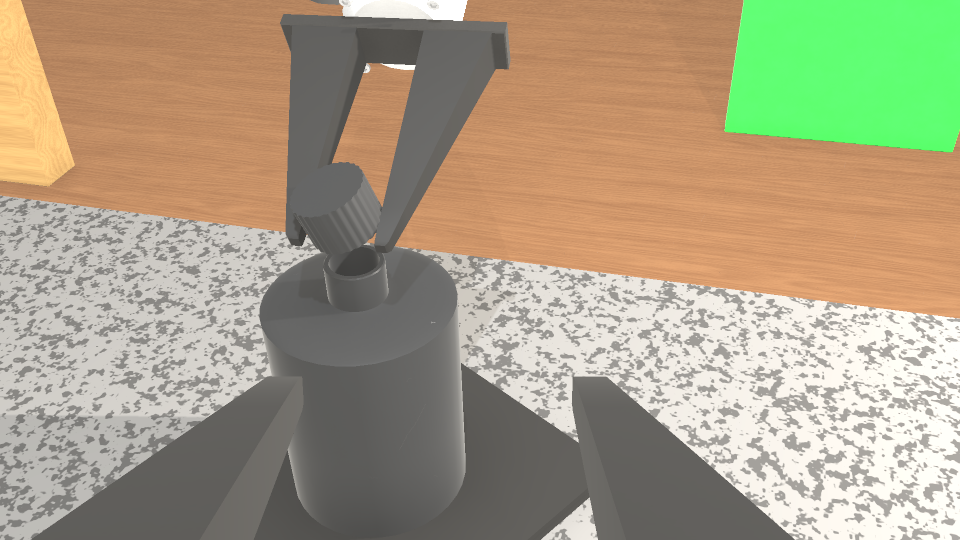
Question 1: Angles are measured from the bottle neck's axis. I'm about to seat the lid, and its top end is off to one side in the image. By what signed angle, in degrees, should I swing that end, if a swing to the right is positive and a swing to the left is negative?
19°
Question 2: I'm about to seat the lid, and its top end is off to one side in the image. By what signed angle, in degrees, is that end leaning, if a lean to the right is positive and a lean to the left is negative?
-19°
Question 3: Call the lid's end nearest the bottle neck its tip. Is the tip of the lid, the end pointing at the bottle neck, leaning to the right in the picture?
Yes
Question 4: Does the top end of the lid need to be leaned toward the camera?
No
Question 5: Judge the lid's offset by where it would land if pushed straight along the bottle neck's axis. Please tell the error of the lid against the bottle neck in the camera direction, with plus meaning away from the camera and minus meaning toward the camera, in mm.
-1 mm
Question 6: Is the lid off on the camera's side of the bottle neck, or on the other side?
the camera's side
